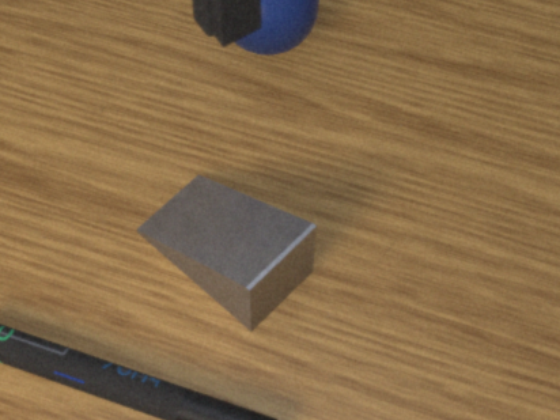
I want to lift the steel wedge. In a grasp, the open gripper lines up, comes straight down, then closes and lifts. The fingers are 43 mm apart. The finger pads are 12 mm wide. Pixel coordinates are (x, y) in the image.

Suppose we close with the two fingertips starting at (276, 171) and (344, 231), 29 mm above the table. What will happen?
The fingers miss it, and close on air.
